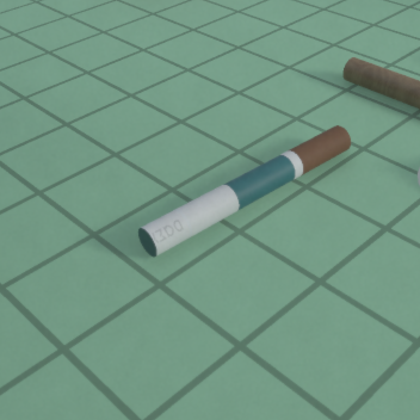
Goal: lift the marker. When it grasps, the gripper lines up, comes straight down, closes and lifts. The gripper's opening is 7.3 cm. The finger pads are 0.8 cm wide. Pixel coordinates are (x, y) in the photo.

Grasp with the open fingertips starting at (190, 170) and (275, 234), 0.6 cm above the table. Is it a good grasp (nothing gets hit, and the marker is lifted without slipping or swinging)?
Yes.
